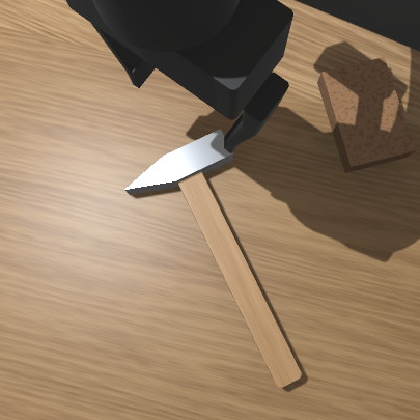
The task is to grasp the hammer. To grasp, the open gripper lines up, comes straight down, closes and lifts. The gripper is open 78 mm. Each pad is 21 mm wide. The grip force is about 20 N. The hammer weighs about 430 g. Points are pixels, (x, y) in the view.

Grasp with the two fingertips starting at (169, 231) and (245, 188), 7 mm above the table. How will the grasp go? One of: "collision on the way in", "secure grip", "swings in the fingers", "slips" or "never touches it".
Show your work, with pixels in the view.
Way in: clear.
The fingers overlap it by 12 mm from their tips.
Width at the pads: 22 mm
Once gripped, the pads press on it head-on.
Weight: about 430 g
Center of mass: (192, 176), 32 mm horizontally from the middle of where it's gripped
The pads can hold that.
Answer: secure grip
